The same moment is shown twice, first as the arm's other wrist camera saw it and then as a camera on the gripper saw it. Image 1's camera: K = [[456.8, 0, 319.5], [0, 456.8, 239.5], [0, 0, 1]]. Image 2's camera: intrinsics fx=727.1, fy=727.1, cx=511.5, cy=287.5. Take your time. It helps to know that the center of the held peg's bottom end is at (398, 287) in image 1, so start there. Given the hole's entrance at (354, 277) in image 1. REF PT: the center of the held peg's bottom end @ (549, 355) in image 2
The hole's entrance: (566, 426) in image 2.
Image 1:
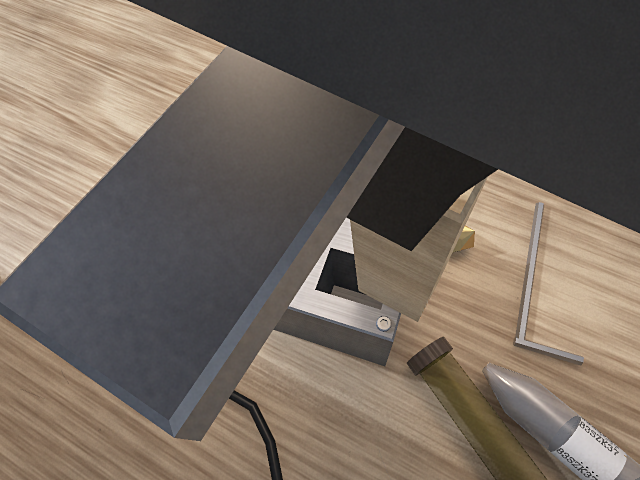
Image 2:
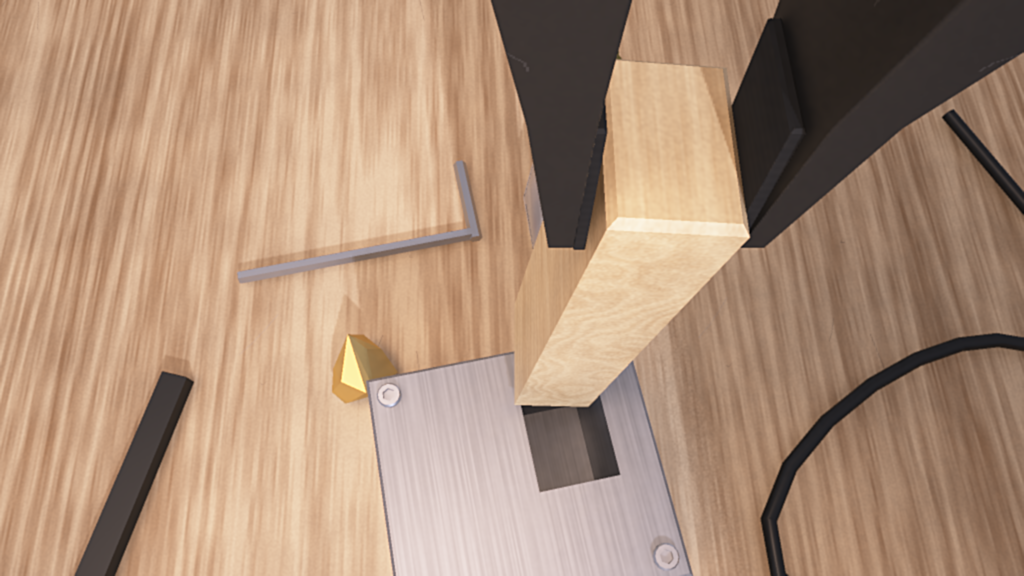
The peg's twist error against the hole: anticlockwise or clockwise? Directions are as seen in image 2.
The twist error is clockwise.
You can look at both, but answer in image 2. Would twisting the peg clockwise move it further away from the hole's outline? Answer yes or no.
Yes
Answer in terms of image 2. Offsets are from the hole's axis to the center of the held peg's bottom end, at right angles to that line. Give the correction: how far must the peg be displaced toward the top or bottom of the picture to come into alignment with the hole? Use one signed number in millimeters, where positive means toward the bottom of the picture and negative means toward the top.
+17.8 mm
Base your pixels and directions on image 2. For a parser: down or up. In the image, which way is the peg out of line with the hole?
up
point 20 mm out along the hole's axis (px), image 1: (355, 257)
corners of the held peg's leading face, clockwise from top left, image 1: (380, 257), (434, 284), (416, 318), (362, 290)
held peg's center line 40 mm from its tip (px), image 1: (404, 254)
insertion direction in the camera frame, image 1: [0.06, 0.45, 0.89]
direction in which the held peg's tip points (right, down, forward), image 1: [0.11, 0.36, 0.93]
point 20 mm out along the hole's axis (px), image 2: (574, 409)
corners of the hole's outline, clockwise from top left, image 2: (515, 381), (592, 365), (620, 475), (539, 492)
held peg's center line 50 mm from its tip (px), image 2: (591, 282)
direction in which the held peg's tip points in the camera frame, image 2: [-0.11, 0.37, 0.92]
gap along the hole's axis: 2.5 mm
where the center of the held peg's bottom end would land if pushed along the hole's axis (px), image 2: (549, 358)
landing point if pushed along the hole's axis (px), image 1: (397, 289)
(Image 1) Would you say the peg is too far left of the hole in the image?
No
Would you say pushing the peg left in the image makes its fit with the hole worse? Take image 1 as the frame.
No
